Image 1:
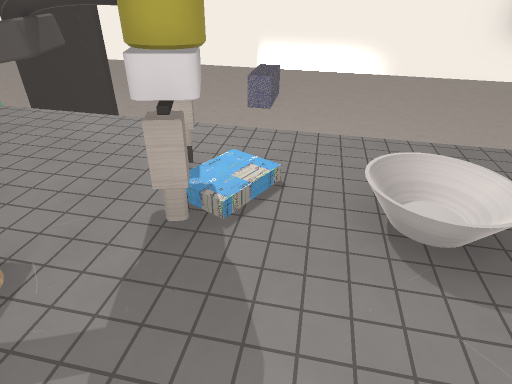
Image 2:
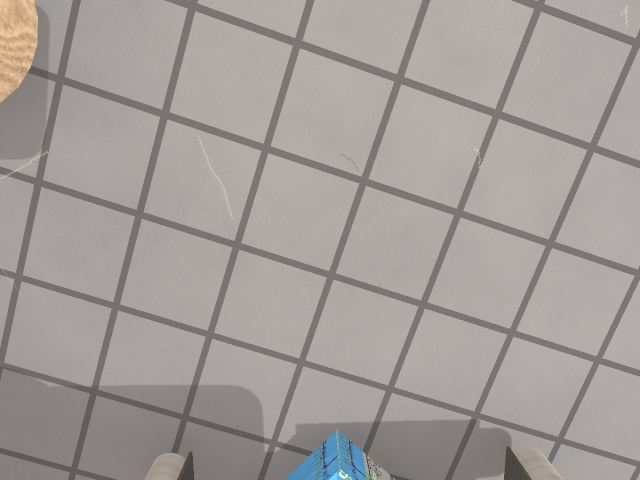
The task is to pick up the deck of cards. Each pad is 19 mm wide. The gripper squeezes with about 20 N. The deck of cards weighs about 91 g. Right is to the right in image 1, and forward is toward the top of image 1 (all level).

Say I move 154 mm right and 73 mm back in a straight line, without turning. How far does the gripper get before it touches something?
About 25 mm
